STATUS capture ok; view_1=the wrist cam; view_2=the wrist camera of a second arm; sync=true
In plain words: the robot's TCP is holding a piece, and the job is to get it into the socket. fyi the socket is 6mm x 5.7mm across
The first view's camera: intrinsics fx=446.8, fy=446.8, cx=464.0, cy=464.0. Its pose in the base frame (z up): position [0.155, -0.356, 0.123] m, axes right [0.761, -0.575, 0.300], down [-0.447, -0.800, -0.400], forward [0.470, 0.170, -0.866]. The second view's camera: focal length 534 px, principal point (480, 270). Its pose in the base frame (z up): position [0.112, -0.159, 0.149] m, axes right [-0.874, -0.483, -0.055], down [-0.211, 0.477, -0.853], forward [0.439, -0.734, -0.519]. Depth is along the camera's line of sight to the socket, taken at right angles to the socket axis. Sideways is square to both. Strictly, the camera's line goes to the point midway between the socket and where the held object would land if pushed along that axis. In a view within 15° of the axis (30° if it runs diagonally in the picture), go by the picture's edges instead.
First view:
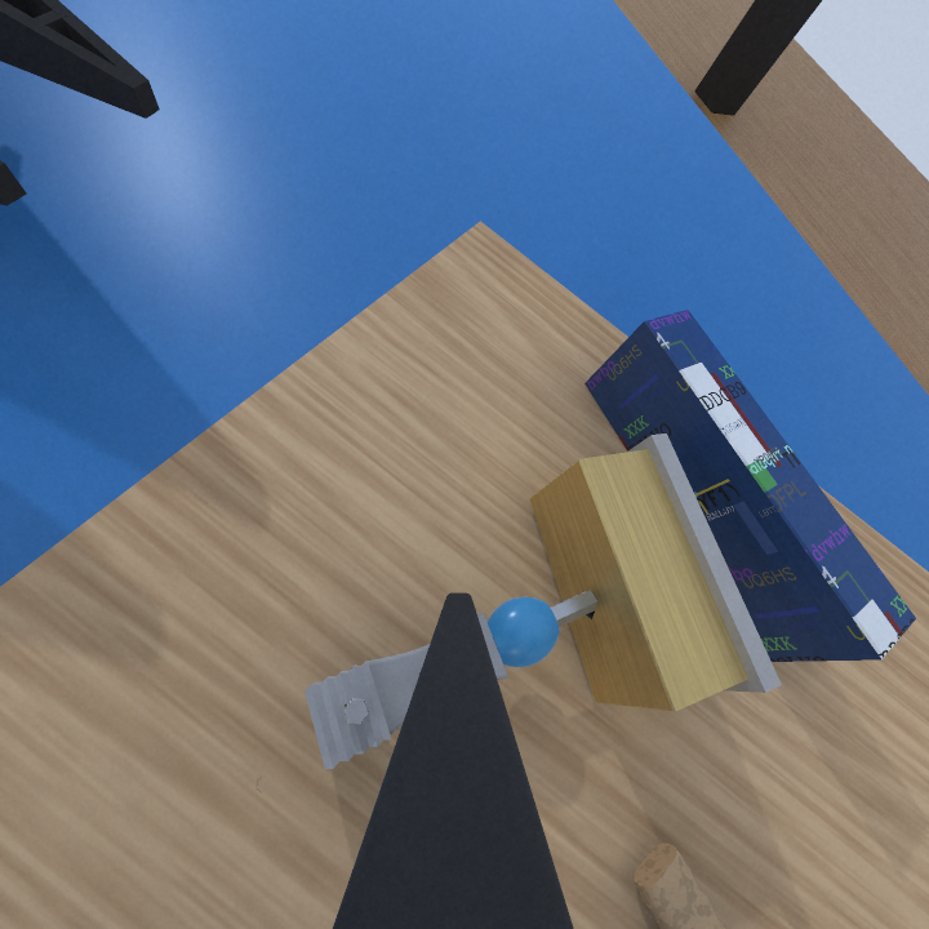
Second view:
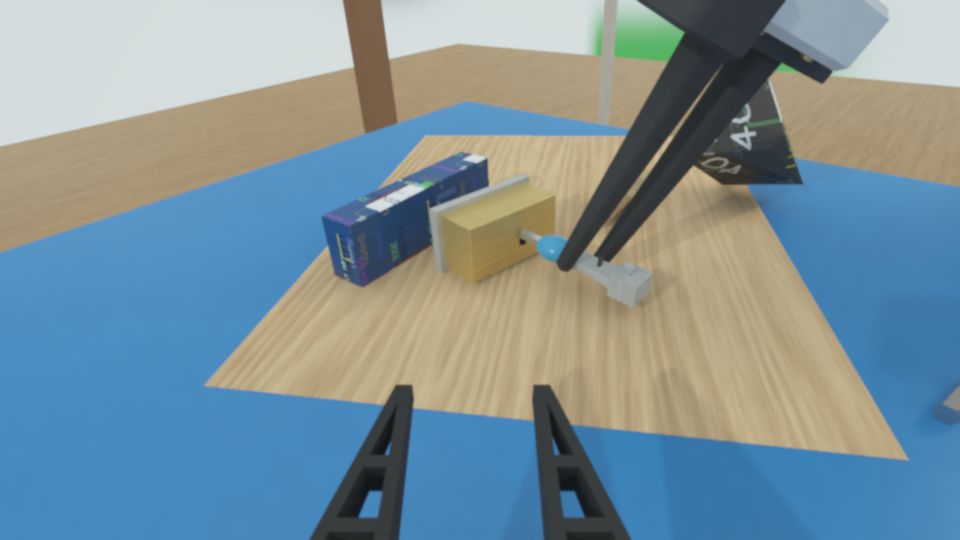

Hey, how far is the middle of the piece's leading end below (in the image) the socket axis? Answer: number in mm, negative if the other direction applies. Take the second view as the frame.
-2.9
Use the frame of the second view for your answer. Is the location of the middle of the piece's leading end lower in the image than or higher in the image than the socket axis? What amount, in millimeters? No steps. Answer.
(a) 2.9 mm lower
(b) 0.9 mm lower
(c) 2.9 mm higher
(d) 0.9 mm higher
c
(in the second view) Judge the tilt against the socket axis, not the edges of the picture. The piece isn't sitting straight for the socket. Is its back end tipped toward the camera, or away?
Away
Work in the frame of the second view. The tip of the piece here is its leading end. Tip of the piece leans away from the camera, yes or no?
No
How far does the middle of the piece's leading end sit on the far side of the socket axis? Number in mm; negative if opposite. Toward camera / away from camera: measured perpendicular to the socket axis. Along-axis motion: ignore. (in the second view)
-4.1
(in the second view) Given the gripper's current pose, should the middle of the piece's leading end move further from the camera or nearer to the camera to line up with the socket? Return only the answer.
Further
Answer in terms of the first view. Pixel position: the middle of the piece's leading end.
(591, 599)
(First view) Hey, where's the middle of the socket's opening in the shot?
(587, 606)
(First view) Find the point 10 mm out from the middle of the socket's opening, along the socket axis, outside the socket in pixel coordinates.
(555, 615)
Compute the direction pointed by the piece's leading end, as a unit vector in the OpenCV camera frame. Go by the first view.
[0.90, -0.27, 0.33]
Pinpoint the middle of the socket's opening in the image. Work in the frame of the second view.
(523, 240)
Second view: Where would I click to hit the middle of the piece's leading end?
(522, 233)
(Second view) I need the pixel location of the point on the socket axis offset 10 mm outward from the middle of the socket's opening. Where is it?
(536, 246)
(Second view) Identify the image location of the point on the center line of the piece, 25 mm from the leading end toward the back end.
(561, 251)
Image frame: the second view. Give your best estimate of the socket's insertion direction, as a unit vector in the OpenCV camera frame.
[-0.64, -0.37, 0.68]
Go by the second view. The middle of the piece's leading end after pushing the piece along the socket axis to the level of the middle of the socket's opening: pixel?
(521, 232)
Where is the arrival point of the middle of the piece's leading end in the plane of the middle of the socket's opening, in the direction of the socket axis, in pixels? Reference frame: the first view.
(595, 598)
